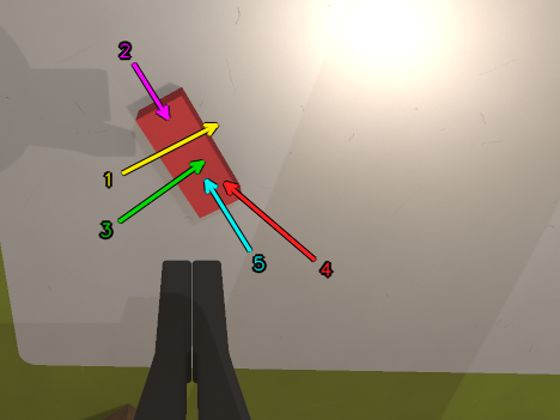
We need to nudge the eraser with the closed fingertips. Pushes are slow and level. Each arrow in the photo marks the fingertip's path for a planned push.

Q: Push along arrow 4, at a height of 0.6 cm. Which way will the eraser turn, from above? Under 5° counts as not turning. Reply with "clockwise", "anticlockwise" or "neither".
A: neither
